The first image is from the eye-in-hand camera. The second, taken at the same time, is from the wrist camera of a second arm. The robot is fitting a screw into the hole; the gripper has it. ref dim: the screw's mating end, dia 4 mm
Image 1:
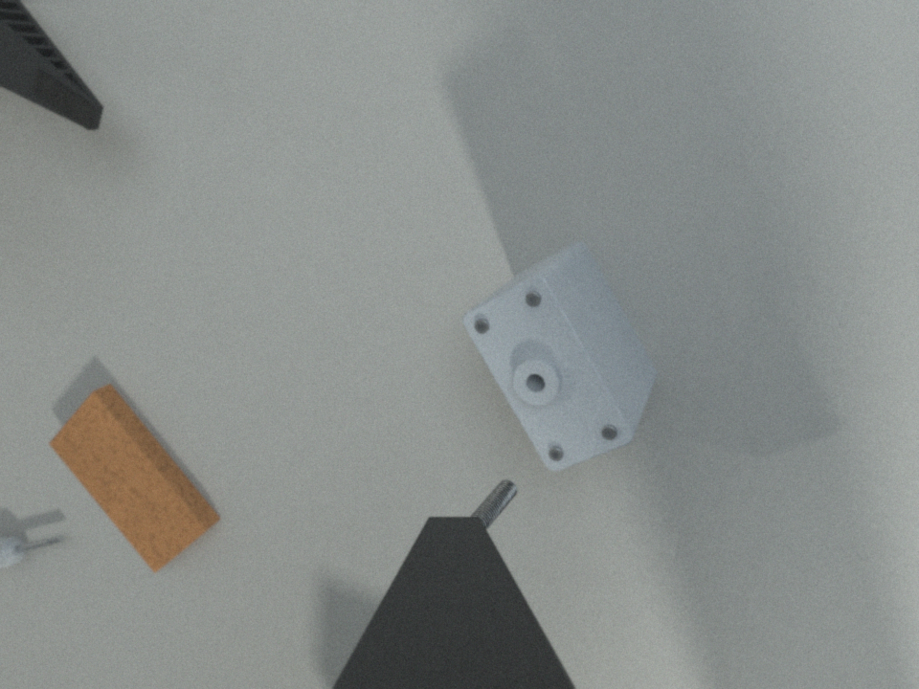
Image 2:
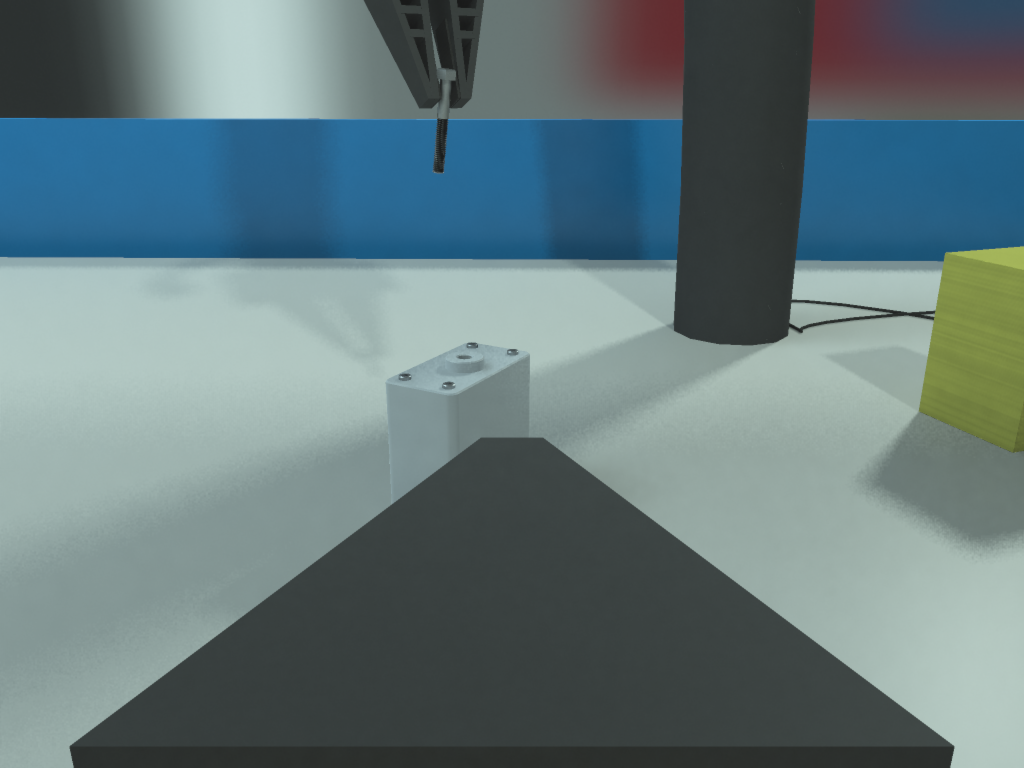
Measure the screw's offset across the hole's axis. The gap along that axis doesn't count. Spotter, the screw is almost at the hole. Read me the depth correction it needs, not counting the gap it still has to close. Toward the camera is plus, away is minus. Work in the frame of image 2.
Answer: +9.9 mm

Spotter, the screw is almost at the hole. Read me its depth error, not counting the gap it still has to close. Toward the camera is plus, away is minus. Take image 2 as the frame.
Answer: -9.9 mm

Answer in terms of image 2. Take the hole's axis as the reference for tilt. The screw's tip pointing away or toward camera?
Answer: away

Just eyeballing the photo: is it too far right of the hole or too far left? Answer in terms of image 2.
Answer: It's too far left.

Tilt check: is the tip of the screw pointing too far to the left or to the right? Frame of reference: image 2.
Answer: left
